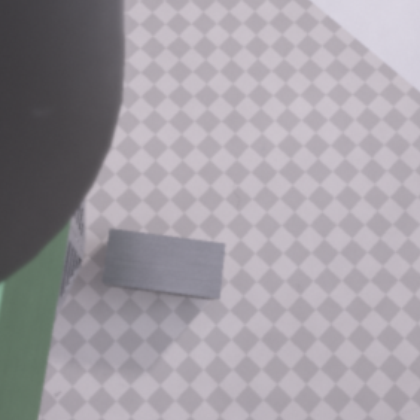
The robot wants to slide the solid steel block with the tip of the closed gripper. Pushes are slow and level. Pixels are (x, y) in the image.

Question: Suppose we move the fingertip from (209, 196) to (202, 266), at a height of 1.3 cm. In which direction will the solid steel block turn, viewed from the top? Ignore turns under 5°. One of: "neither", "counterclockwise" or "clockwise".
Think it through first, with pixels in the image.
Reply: In the image, it goes mostly down.
The center of mass is at (162, 265).
The push's line passes right of the center of mass.
Pushing down, right of the center of mass, turns it clockwise.
Answer: clockwise
